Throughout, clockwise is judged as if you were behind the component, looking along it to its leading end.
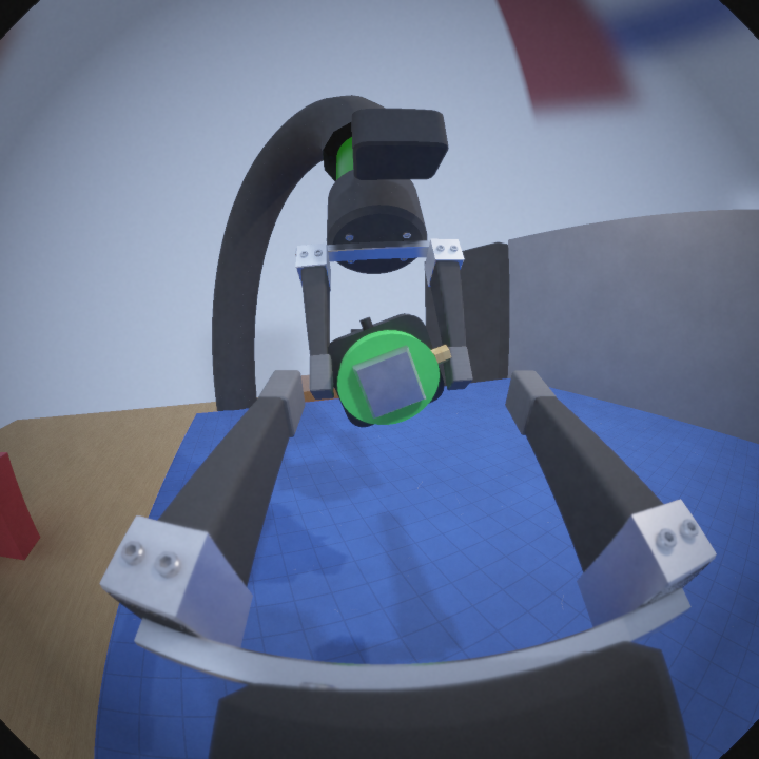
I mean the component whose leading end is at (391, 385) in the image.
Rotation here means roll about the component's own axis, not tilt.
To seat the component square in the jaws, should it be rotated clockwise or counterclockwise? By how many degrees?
counterclockwise, 18 degrees
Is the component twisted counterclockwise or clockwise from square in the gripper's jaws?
clockwise
